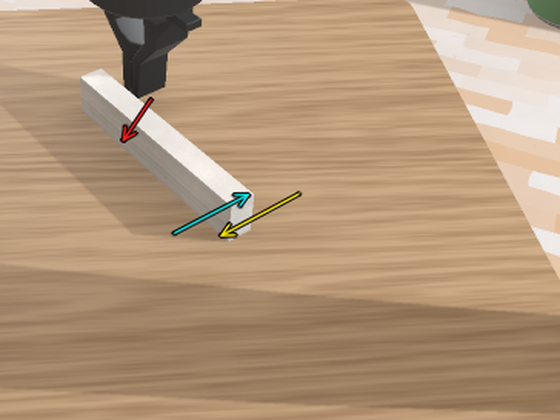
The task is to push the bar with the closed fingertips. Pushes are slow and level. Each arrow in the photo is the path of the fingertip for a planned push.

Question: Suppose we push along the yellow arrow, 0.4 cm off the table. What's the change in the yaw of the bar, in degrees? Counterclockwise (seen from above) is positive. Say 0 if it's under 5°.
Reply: -18
